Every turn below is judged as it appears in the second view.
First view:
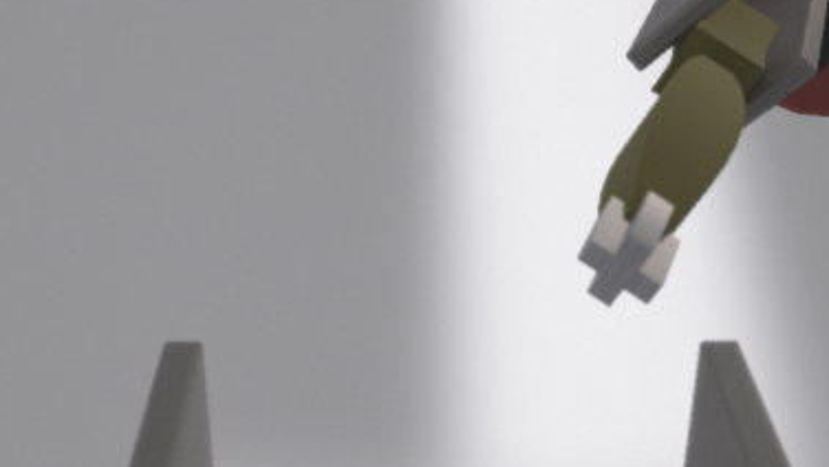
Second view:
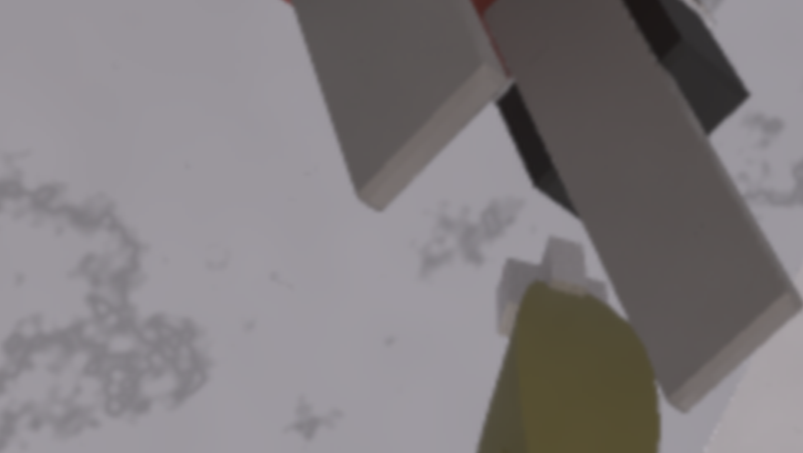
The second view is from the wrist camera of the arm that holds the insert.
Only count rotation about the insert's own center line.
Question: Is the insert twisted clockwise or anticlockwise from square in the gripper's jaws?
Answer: Clockwise
